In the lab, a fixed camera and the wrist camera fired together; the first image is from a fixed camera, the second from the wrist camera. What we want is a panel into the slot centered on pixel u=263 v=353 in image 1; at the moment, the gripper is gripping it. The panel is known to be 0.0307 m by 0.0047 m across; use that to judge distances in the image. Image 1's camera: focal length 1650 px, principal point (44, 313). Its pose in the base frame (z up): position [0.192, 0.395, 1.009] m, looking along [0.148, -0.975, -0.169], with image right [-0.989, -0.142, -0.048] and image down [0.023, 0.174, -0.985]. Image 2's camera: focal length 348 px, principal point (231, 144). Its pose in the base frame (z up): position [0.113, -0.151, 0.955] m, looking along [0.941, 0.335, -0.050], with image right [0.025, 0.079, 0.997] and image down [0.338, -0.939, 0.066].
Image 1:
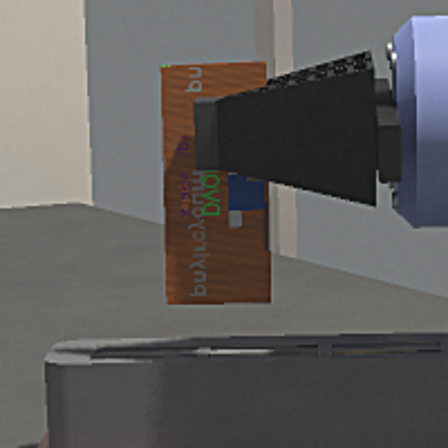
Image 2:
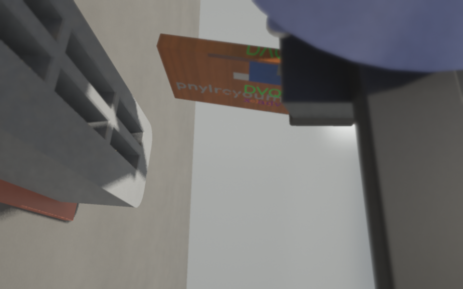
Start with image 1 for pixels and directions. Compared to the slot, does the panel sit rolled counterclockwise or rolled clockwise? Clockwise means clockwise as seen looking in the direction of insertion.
Clockwise
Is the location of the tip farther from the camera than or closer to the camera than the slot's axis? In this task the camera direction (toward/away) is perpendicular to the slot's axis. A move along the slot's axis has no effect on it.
Closer
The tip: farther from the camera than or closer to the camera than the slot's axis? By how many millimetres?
Closer, 11 mm
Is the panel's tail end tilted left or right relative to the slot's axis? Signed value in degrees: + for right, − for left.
0
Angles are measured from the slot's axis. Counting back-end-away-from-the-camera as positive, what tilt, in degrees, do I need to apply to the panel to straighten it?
-5 degrees
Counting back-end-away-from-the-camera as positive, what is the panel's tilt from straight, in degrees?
5 degrees
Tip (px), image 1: (218, 303)
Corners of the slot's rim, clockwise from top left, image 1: (210, 352), (317, 350), (317, 354), (209, 356)
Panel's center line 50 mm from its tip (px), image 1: (215, 134)
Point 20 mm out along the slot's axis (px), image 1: (261, 288)
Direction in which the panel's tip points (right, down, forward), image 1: [0.03, 1.00, 0.08]
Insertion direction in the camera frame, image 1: [0.05, 0.98, 0.17]
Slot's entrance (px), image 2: (95, 75)
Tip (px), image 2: (168, 69)
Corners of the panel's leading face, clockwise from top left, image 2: (160, 33), (177, 87), (174, 98), (156, 46)
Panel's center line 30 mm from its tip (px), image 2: (257, 81)
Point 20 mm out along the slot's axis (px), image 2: (162, 79)
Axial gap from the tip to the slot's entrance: 18 mm
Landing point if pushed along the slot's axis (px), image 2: (116, 66)
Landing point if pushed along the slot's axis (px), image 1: (220, 361)
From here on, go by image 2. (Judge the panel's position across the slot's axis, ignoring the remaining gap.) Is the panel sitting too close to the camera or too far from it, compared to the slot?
Too far
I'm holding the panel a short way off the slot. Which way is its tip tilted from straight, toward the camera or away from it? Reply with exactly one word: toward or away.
away
